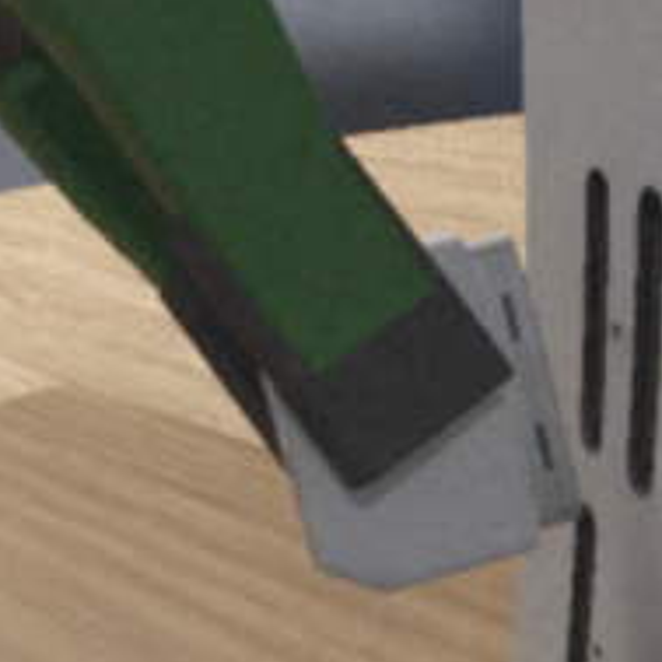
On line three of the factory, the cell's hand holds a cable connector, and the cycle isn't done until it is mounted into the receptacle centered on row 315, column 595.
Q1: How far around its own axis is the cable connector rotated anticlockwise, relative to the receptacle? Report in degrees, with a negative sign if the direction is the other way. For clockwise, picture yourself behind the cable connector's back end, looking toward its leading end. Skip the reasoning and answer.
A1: +19

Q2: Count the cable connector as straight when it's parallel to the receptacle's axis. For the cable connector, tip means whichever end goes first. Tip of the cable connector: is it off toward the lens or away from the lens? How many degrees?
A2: Toward the lens, 3°

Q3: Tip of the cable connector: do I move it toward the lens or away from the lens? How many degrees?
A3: Away from the lens, 3°

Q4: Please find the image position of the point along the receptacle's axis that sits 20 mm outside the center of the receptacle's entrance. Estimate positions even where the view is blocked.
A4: (429, 330)

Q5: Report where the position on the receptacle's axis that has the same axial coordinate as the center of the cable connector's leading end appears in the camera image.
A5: (543, 319)

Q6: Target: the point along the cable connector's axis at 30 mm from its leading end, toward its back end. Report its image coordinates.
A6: (291, 446)

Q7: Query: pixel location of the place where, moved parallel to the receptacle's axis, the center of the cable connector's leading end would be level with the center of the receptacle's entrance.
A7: (594, 370)

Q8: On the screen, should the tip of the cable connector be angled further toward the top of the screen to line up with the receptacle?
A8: No

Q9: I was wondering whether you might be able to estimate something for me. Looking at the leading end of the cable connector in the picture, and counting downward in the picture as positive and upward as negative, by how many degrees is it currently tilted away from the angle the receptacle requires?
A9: -9°

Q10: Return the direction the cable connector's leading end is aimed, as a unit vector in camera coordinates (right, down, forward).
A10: [0.96, -0.26, 0.07]

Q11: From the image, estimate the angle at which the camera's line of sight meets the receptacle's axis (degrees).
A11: 66°

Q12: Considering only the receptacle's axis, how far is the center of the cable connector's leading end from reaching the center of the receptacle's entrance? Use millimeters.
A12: 6.4 mm

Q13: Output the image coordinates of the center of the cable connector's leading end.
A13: (543, 376)

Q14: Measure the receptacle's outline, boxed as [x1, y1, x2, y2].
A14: [578, 164, 610, 463]

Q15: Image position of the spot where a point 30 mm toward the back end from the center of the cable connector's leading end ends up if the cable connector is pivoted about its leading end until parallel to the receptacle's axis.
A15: (285, 403)

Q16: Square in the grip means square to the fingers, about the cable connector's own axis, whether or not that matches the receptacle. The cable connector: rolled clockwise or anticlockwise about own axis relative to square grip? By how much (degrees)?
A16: Clockwise, 8°
